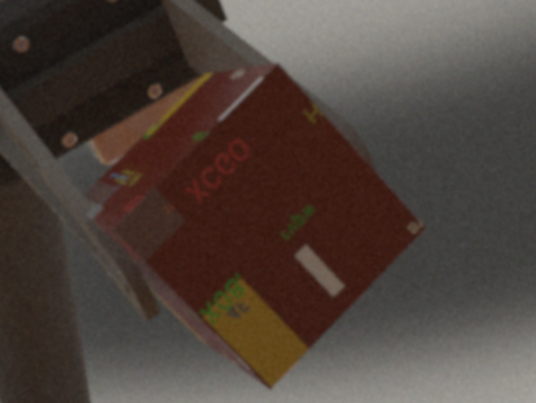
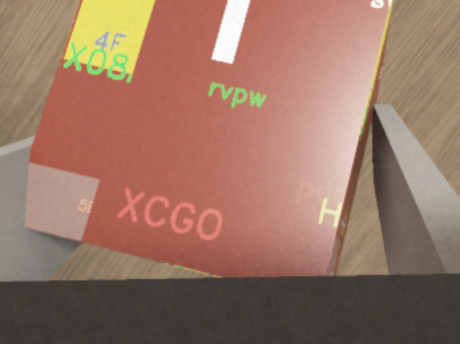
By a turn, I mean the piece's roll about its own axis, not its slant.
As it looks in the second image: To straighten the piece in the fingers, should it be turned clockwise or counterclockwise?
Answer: counterclockwise

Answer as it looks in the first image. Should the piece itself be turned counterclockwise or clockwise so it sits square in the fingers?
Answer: clockwise

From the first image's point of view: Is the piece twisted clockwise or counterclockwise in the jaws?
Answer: counterclockwise

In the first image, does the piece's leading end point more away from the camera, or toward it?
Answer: toward
